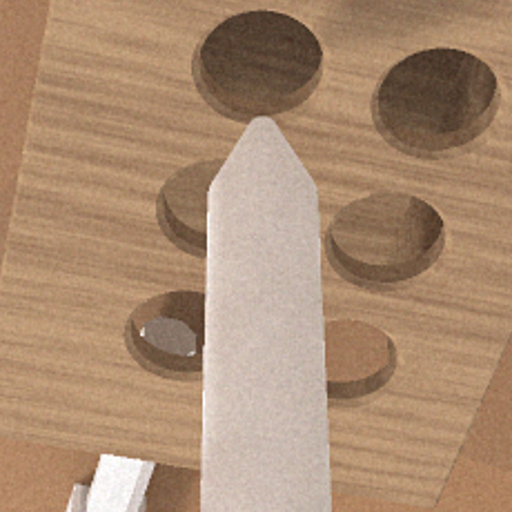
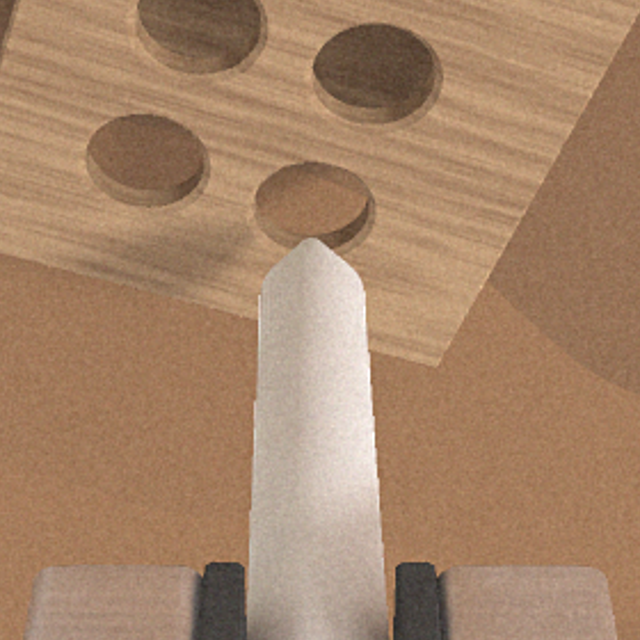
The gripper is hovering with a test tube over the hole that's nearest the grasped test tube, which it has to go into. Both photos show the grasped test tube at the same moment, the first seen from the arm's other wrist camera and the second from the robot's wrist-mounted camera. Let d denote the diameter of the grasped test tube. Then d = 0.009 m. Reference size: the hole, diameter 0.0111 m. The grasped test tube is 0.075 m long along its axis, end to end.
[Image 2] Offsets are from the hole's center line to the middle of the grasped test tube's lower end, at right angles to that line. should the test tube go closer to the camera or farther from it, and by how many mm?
farther from the camera, 1.5 mm

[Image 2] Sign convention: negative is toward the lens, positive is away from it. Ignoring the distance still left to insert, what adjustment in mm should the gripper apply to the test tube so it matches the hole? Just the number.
1.5

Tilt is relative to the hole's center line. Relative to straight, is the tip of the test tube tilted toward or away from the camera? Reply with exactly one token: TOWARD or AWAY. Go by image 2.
AWAY

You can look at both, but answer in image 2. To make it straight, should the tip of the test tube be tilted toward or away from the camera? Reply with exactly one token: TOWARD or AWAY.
TOWARD
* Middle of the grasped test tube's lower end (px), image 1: (262, 125)
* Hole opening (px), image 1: (261, 68)
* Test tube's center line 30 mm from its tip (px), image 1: (265, 427)
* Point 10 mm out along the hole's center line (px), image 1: (261, 133)
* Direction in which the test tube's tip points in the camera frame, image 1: [-0.01, -0.71, 0.70]
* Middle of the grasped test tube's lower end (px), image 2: (311, 248)
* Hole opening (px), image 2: (311, 212)
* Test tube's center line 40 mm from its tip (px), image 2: (316, 556)
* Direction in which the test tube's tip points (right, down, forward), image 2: [-0.01, -0.39, 0.92]
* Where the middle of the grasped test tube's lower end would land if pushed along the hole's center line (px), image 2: (311, 200)
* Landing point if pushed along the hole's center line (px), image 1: (262, 82)

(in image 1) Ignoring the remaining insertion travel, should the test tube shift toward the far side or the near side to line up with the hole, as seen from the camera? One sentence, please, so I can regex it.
It should shift toward the near side.

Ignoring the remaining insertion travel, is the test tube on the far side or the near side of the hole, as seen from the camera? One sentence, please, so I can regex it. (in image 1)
It is on the far side.

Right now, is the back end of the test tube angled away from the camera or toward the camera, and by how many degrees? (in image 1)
Away from the camera, 11 degrees

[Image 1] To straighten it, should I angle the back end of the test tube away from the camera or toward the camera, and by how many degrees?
Toward the camera, 11 degrees
